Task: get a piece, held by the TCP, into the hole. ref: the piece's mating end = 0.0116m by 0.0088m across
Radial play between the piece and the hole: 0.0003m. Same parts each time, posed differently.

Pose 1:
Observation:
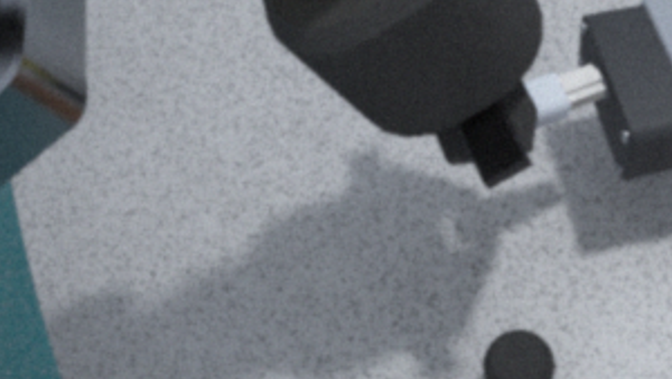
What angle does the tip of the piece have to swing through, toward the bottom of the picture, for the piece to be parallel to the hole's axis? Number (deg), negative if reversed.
+8.4

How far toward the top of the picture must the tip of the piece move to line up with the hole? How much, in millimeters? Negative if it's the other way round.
-2.5

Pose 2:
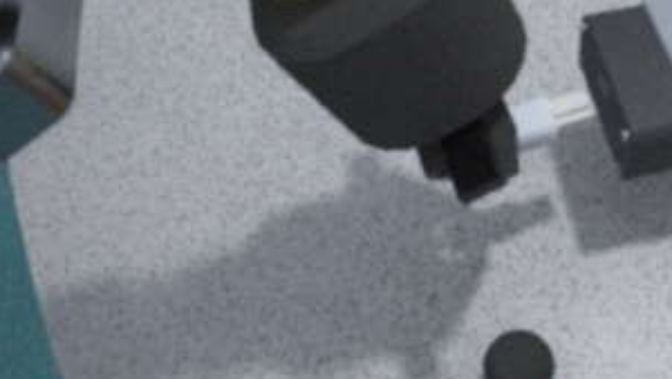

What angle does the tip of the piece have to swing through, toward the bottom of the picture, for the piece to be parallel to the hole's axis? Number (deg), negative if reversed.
+5.6

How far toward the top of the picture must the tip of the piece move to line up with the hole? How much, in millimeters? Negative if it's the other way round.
+6.4

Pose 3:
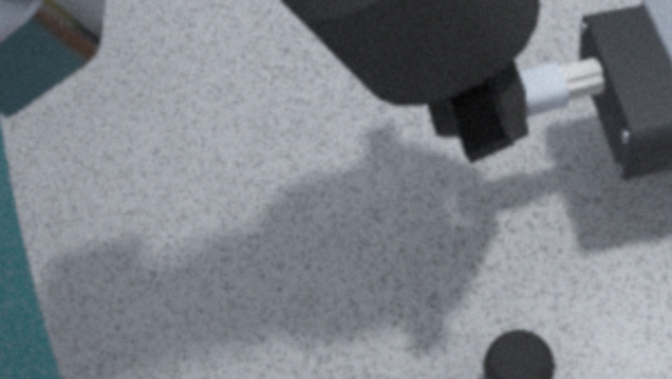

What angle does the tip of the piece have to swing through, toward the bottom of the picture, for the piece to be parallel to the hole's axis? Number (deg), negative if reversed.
+2.8

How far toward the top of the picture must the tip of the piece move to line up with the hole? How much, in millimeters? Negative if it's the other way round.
-4.6
